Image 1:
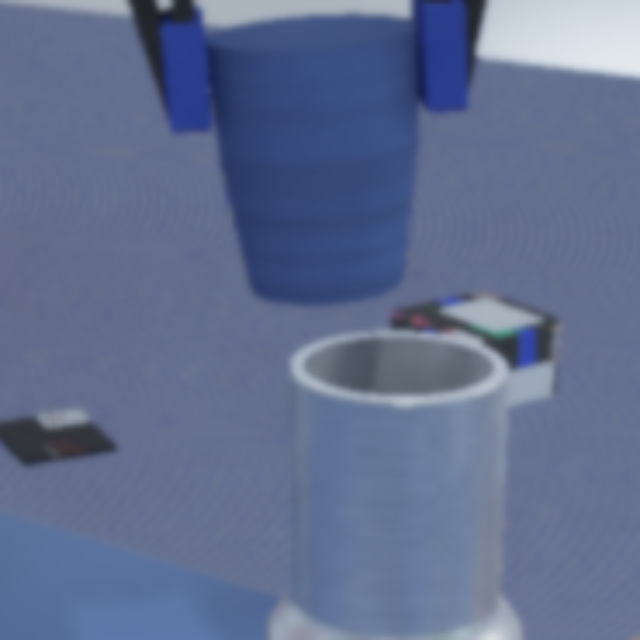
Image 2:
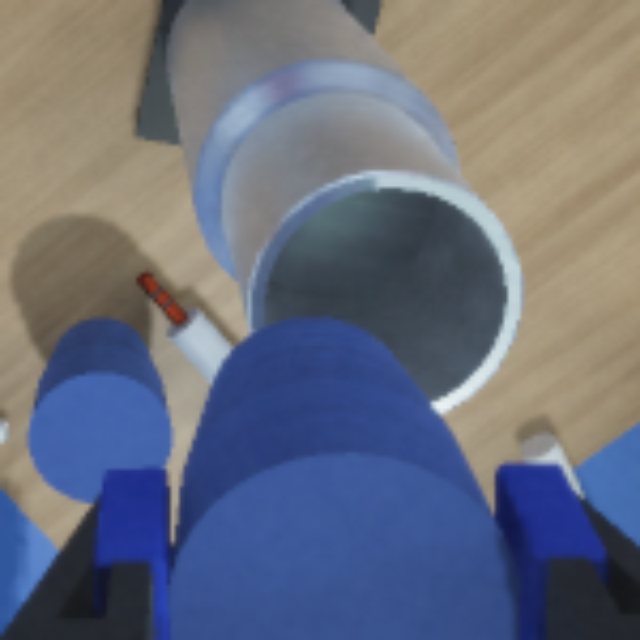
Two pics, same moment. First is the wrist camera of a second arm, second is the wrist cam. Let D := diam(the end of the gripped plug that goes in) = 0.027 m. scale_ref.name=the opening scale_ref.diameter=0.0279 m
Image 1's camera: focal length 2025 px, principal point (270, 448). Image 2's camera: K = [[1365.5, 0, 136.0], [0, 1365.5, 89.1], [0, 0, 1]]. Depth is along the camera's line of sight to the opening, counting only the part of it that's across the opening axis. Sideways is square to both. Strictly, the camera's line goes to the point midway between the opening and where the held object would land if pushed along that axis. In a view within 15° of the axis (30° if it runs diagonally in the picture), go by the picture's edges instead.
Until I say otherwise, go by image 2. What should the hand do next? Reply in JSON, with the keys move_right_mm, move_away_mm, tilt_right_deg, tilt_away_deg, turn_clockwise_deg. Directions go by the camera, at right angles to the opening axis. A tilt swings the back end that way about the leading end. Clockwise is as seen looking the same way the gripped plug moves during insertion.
{"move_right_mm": 12.2, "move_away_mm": -1.7, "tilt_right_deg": 3, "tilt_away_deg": 2, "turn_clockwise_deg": 0}
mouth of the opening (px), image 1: (398, 364)
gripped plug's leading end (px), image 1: (326, 282)
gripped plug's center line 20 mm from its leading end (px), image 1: (317, 141)
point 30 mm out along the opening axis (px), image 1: (402, 160)
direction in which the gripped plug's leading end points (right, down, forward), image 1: [0.07, 0.93, 0.35]
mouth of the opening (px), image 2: (385, 303)
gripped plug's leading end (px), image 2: (309, 412)
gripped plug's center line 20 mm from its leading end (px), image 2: (327, 514)
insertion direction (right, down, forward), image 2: [-0.02, -0.24, 0.97]
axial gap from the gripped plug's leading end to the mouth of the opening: 14.1 mm
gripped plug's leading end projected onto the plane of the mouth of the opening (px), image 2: (291, 354)
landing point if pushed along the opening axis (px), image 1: (326, 379)
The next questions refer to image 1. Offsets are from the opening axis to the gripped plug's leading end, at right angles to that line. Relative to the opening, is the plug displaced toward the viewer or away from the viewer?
Toward the viewer
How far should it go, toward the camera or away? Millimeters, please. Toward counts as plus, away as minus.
-6.7 mm
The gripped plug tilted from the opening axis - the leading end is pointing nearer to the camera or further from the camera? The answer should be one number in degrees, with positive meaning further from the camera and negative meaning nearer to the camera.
0
